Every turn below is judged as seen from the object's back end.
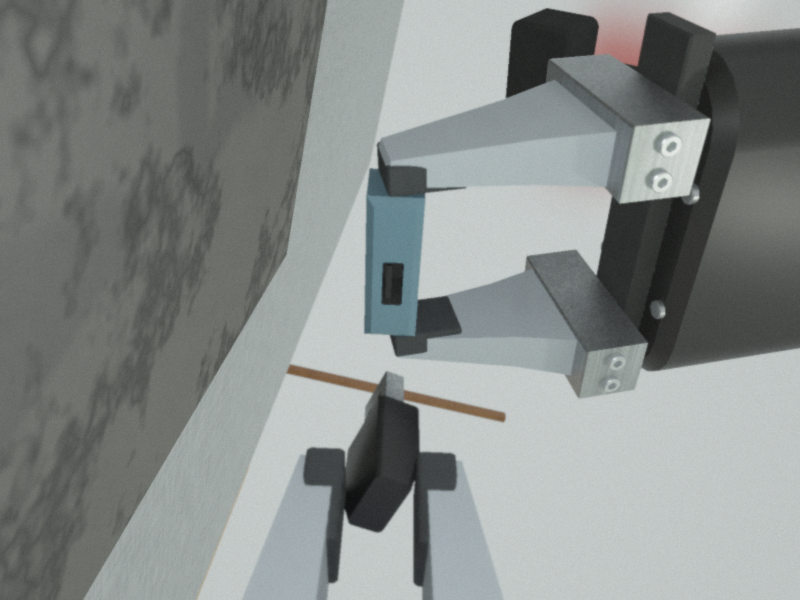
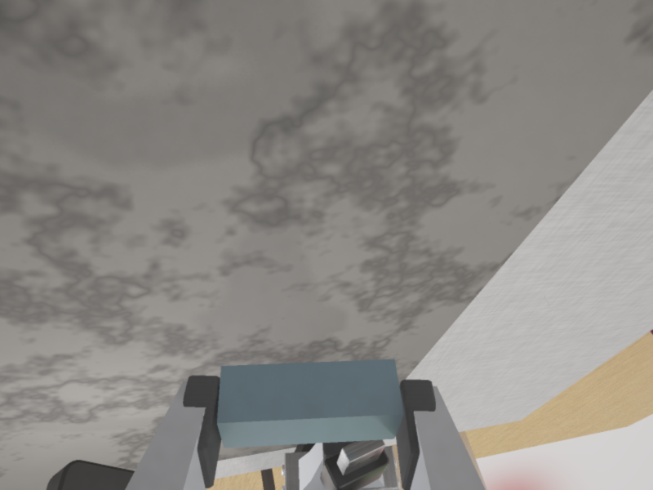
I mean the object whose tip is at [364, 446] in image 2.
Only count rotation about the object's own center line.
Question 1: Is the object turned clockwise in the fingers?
Yes
